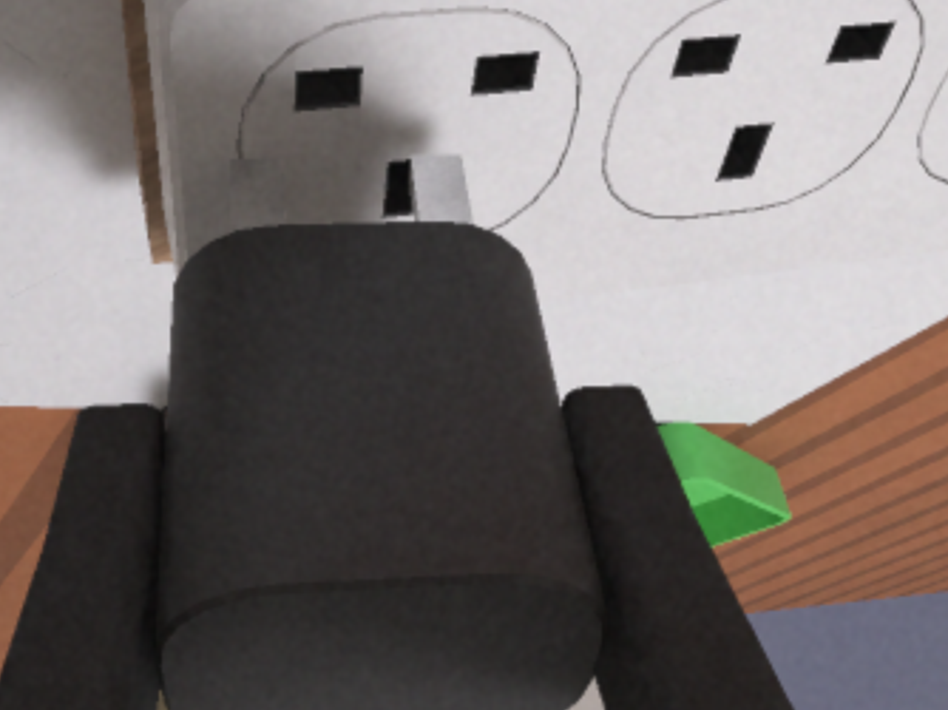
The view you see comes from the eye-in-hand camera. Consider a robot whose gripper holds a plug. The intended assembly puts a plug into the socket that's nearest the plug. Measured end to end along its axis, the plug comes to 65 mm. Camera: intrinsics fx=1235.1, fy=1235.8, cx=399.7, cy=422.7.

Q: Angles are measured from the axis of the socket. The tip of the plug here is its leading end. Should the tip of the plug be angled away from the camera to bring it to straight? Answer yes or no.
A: no

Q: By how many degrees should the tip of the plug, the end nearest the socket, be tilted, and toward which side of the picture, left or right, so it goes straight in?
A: 8° to the left

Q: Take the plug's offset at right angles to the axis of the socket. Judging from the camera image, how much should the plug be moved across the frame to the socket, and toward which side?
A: 11.3 mm toward the right

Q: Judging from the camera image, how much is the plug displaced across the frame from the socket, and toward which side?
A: 11.3 mm toward the left

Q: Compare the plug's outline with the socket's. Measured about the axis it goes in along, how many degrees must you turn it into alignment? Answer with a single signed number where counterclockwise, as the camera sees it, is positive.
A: -2 degrees

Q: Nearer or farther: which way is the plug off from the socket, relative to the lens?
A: Farther
